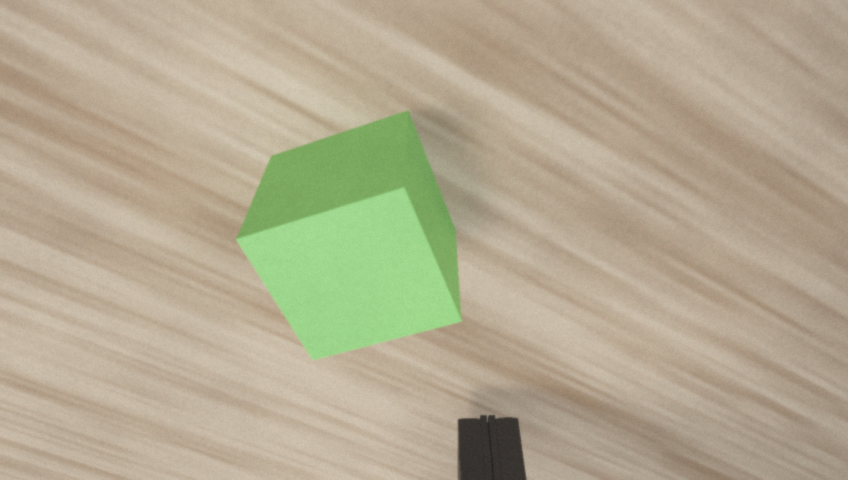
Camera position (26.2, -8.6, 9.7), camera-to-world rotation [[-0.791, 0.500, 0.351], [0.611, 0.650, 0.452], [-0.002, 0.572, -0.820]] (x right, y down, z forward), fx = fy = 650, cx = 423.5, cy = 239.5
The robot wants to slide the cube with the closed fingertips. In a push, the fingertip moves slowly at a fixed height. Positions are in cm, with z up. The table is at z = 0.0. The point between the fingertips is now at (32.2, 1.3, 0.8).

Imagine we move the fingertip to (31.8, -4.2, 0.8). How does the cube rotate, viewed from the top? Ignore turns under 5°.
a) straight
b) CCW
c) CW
c
